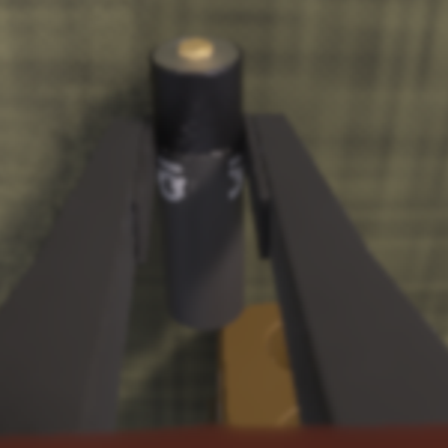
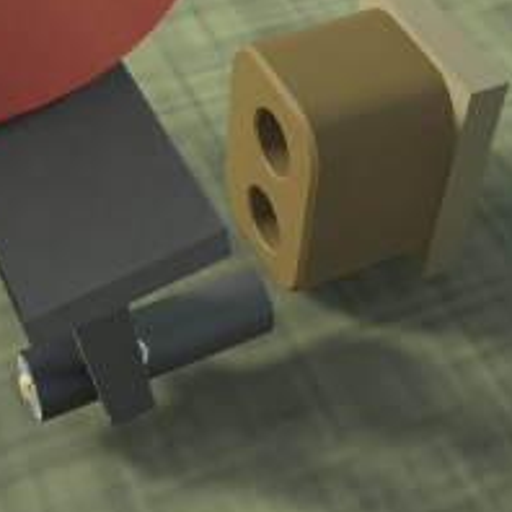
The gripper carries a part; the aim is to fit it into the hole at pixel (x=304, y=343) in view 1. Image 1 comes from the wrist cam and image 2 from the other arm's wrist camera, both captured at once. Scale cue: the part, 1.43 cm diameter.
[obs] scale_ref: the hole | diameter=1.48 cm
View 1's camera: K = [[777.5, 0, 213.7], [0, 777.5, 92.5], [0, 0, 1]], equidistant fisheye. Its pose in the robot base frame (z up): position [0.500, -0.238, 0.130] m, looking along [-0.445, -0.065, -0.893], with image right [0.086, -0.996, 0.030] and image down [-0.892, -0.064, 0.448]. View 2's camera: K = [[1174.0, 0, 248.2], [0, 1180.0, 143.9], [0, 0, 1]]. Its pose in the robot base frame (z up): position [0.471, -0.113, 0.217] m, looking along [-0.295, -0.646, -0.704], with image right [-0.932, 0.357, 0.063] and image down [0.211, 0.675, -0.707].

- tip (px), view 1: (205, 304)
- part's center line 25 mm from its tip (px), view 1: (201, 192)
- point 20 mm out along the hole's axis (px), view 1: (311, 263)
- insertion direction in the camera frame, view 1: [0.01, 0.89, 0.45]
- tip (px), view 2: (259, 299)
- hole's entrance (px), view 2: (263, 219)
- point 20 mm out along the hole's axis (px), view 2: (180, 247)
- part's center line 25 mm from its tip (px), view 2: (148, 341)
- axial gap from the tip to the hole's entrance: 1.06 cm
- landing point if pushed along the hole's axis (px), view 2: (303, 283)
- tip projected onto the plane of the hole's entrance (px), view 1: (206, 345)
